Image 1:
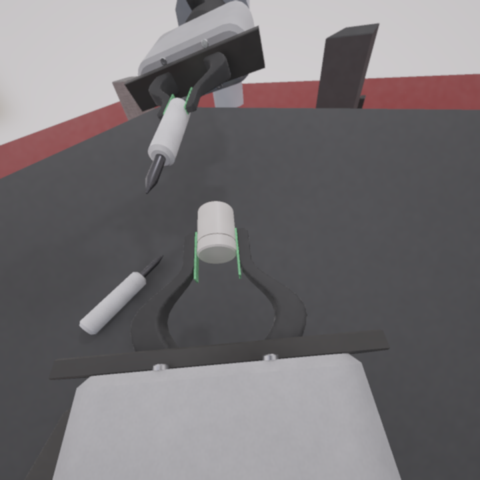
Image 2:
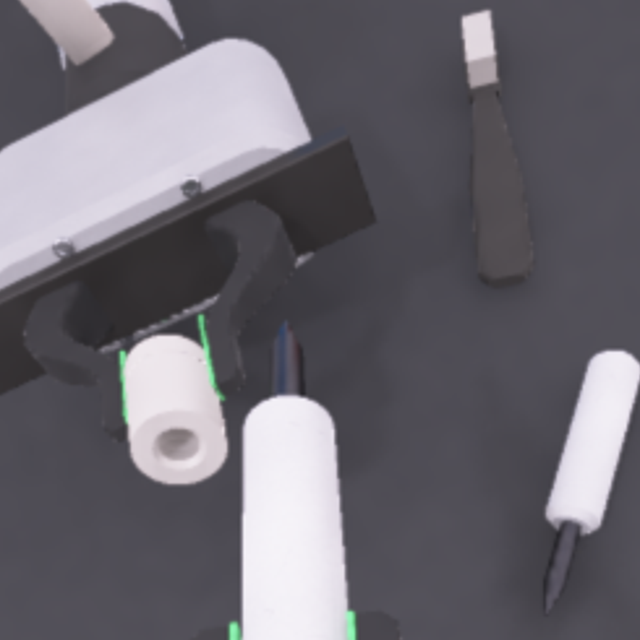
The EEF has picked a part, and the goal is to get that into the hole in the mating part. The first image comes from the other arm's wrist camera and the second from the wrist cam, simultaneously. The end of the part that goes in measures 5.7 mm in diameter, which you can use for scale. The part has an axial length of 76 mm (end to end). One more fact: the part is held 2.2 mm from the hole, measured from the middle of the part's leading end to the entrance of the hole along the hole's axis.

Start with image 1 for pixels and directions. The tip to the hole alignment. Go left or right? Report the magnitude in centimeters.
3.43 cm right

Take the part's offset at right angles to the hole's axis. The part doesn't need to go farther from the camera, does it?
Yes, it does.

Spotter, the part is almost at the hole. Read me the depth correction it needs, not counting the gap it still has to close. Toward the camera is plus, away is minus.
-6.6 mm
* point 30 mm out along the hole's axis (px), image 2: (194,559)
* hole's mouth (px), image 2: (179,448)
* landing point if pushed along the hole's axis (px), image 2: (283,315)
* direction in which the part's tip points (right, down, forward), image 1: [-0.08, 0.86, -0.51]

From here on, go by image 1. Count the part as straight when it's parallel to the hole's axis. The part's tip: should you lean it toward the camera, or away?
toward

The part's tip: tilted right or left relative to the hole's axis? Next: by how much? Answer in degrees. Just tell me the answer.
8.2° left

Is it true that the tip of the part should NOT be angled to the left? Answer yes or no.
yes
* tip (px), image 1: (146,193)
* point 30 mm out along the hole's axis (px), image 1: (214,175)
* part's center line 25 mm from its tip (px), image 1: (160,158)
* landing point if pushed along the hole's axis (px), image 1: (145,196)
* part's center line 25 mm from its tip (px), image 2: (289,420)
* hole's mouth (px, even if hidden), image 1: (215,213)
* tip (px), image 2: (285,323)

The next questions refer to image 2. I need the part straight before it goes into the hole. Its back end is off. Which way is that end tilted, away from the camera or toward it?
Away from the camera.

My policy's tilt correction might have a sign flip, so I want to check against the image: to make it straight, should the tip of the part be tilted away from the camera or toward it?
The tip should be tilted away from the camera.

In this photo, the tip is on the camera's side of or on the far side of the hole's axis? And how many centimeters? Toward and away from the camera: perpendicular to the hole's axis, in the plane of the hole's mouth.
2.55 cm to the camera's side

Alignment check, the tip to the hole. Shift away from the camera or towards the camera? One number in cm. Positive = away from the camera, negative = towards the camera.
2.55
